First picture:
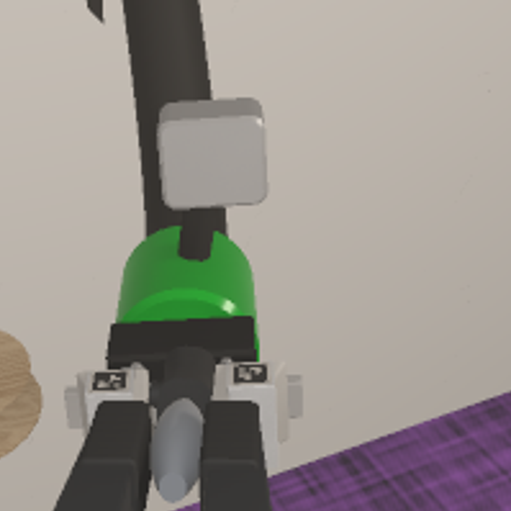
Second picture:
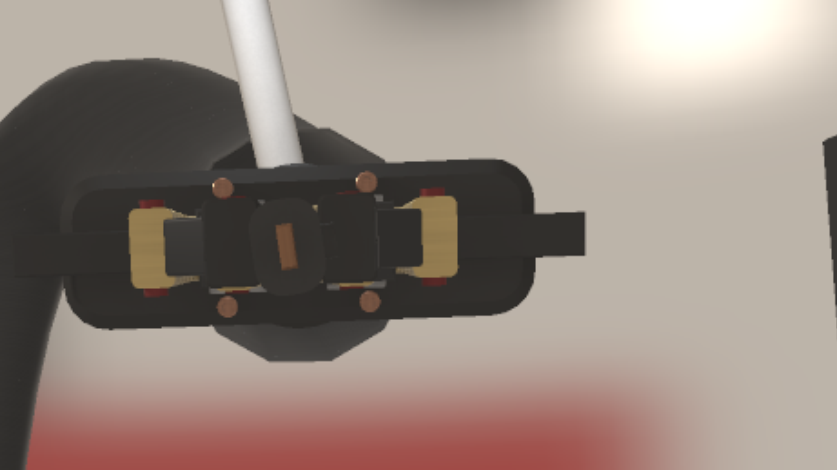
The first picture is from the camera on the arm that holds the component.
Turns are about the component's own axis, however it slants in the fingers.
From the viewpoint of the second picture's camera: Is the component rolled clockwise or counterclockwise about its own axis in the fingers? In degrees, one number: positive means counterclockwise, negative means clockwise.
6
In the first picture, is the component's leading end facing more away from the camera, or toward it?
away
